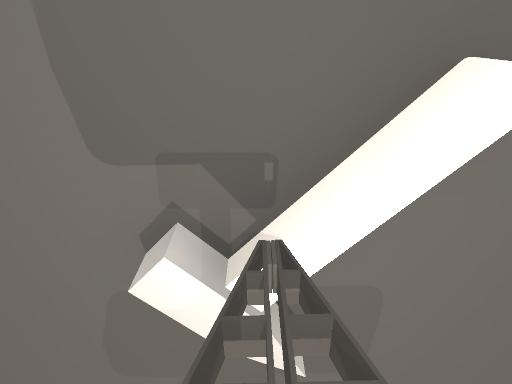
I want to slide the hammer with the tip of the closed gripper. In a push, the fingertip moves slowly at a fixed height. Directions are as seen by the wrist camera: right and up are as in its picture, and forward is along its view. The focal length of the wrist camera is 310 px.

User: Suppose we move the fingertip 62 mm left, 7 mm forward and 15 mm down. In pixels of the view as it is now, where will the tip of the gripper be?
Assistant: (146, 279)

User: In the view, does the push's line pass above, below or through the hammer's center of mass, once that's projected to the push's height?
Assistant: Above it

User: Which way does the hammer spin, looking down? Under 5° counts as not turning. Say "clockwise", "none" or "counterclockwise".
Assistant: counterclockwise
